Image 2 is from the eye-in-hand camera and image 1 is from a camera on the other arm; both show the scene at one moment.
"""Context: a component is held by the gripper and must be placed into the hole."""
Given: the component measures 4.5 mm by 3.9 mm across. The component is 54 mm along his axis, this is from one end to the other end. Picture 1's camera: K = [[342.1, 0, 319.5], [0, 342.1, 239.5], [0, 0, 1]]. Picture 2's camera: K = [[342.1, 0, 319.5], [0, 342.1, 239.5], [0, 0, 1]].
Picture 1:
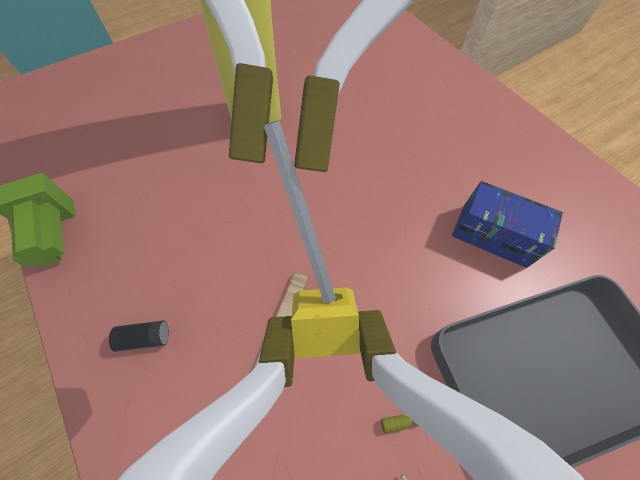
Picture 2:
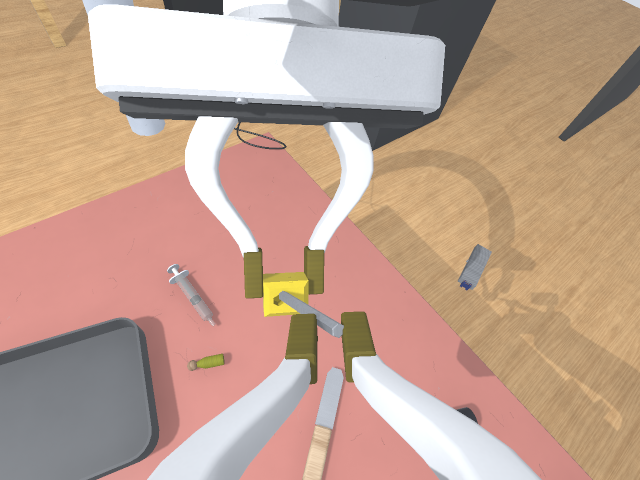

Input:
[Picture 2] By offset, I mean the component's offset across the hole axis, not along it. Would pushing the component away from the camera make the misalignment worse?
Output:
No

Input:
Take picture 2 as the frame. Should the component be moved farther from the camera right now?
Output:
Yes

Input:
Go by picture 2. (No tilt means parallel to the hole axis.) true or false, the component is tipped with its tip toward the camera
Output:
false

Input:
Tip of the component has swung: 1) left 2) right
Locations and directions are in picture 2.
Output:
1

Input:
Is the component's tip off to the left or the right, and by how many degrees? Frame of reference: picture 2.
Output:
The left, 14°

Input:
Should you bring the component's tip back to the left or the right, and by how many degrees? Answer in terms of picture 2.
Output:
The right, 14°

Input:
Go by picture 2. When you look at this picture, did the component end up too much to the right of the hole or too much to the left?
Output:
right
